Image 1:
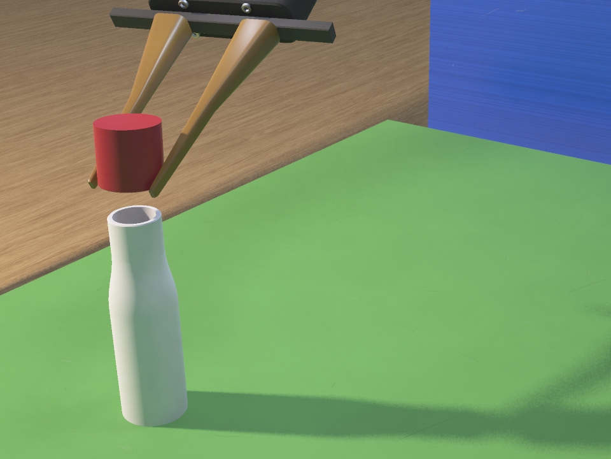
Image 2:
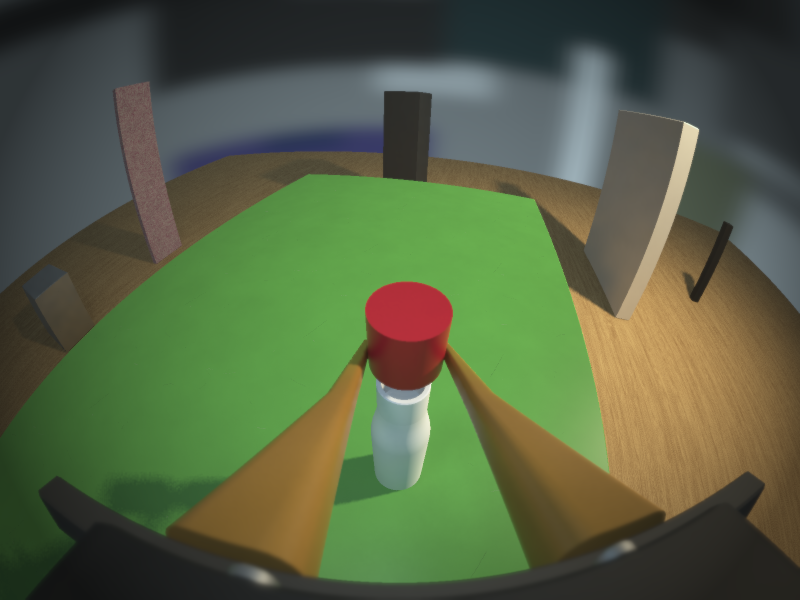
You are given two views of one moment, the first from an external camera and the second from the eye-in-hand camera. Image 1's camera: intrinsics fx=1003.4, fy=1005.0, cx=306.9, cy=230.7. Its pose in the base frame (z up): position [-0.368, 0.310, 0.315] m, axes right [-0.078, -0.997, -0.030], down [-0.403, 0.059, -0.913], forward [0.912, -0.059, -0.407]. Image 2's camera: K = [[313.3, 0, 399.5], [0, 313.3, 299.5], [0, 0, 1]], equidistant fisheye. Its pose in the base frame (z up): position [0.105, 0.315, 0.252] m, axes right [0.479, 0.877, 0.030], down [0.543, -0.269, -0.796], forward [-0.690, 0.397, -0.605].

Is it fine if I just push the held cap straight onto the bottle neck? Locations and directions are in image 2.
No. Swing the held cap's rear end 3.7° to the far side, pivoting on its lower end. Shift the held cap 1 mm to the far side. Then push it straight on.
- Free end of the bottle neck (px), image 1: (134, 215)
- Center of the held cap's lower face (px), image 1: (131, 182)
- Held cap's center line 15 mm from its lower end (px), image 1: (129, 148)
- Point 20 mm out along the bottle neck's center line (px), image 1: (129, 171)
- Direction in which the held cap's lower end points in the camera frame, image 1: [0.00, 0.94, 0.35]
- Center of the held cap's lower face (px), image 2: (405, 359)
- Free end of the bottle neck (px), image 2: (403, 381)
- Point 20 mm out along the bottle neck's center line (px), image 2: (405, 348)
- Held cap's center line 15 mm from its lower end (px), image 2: (407, 333)
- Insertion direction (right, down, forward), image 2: [-0.03, 0.80, 0.61]
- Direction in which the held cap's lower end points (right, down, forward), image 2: [-0.03, 0.75, 0.66]
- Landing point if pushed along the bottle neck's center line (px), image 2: (404, 383)
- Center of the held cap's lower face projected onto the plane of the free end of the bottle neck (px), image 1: (135, 214)
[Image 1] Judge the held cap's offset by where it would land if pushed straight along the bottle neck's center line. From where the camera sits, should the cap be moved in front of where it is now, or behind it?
in front
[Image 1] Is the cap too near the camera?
No
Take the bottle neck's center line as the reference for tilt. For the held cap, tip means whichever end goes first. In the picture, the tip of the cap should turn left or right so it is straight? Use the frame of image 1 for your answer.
right
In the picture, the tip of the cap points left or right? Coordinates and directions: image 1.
left
